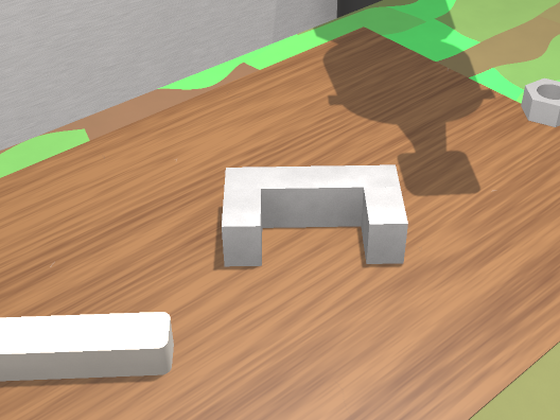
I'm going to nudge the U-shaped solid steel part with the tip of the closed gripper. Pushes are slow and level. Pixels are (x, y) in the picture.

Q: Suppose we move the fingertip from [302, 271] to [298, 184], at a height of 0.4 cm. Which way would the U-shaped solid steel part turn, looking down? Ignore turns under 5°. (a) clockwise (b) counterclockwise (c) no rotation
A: a
